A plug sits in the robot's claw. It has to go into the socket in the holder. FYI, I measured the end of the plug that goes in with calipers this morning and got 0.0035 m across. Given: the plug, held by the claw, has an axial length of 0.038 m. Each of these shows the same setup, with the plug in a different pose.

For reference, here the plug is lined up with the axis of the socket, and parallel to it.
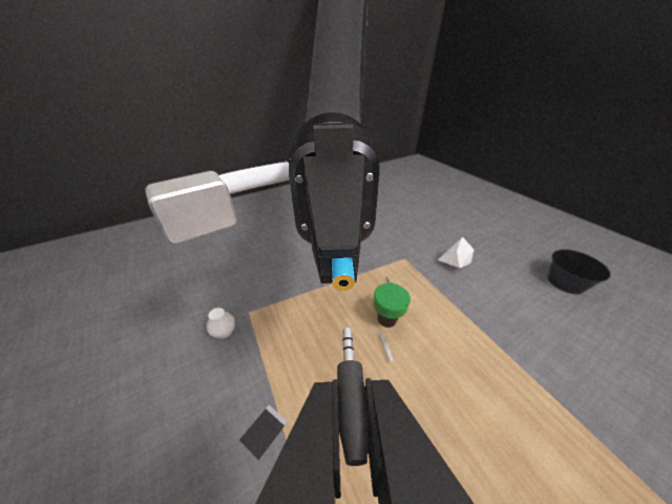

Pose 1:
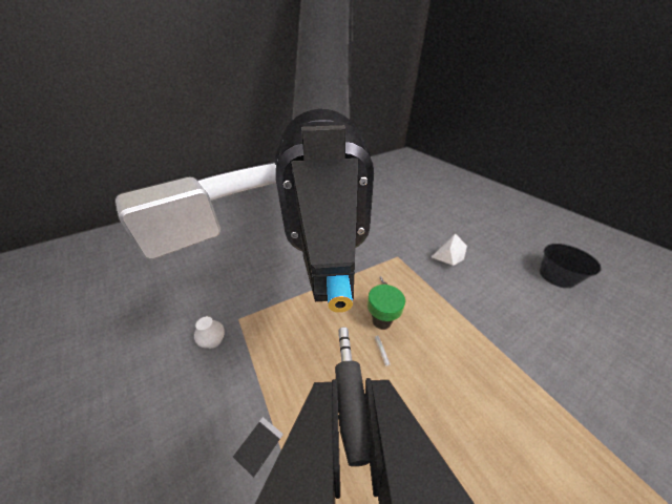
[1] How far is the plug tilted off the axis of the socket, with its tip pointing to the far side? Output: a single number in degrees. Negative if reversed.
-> 0
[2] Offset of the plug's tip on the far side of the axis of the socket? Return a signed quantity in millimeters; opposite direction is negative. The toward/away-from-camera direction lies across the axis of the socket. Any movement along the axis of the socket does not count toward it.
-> 0
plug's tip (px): (343,329)
